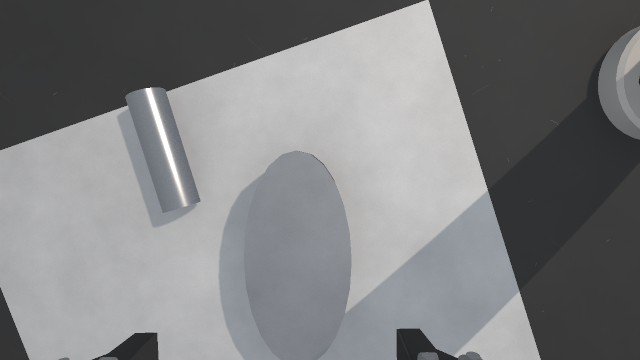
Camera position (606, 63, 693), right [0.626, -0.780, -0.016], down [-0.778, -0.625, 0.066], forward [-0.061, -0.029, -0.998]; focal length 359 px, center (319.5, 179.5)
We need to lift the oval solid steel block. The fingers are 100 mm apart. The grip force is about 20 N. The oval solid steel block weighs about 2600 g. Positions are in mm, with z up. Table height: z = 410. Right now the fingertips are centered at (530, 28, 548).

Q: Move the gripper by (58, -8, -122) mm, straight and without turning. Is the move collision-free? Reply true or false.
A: false
